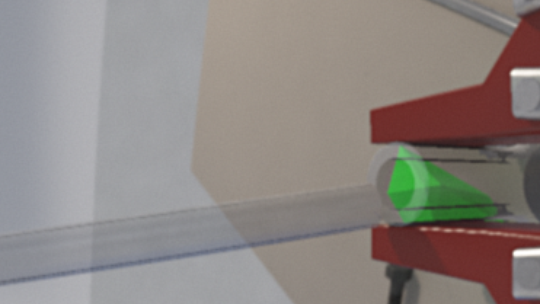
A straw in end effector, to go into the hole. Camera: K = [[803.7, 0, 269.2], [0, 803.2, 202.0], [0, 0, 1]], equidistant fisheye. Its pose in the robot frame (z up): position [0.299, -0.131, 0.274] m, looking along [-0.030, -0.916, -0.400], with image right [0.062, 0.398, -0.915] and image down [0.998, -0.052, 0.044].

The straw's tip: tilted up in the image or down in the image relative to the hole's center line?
Up
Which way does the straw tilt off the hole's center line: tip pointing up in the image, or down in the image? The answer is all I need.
Up
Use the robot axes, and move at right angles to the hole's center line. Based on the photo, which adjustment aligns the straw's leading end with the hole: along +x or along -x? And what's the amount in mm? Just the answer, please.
-x, 3 mm
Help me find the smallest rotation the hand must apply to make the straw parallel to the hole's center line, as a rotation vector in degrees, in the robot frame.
[-20, -5, 1]
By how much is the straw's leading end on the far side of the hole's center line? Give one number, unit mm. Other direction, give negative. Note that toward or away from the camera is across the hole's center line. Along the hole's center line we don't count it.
+3
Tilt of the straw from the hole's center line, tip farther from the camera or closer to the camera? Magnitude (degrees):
Closer, 20 degrees
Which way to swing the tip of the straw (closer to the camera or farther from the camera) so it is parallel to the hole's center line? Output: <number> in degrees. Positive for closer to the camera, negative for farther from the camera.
-20
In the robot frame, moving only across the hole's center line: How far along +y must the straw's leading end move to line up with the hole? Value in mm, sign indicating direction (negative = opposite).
+3
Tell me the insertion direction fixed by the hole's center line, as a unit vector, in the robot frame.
[0.01, -0.26, -0.97]
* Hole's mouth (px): (395, 184)
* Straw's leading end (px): (371, 205)
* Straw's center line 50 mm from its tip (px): (54, 251)
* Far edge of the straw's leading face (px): (361, 204)
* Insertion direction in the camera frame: [0.78, -0.02, 0.62]
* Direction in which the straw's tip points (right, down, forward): [0.94, -0.13, 0.32]
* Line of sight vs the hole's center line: 42 degrees
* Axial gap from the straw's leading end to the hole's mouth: 2 mm
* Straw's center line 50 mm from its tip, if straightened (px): (82, 214)
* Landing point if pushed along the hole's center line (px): (381, 204)
